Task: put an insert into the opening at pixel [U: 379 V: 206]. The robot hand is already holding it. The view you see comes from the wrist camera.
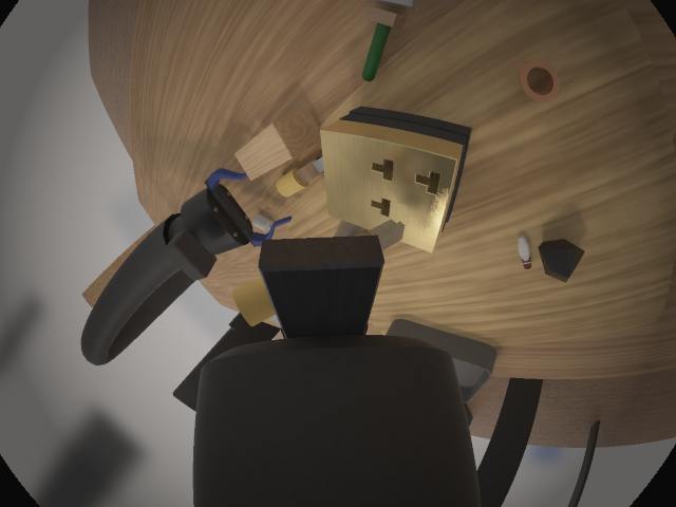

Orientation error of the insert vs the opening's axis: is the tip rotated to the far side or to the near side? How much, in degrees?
12.5° to the near side
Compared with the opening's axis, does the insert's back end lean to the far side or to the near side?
far side
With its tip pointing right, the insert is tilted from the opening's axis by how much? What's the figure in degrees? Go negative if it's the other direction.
22.7
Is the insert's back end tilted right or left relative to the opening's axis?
left
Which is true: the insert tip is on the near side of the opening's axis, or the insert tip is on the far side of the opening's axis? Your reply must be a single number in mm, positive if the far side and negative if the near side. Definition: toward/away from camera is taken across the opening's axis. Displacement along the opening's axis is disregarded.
-6.1
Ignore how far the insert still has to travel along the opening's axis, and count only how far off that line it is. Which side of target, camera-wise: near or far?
Near.
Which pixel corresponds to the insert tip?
x=397, y=226
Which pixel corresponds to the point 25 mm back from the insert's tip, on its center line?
x=356, y=249
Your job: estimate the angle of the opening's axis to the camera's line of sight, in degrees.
42.2
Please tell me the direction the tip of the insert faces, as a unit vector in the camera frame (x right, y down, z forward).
[0.85, -0.43, 0.31]
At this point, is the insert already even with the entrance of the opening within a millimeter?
no
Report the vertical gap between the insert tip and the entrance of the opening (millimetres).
11.2
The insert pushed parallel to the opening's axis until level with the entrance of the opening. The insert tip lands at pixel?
x=405, y=214
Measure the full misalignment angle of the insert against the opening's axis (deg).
25.8
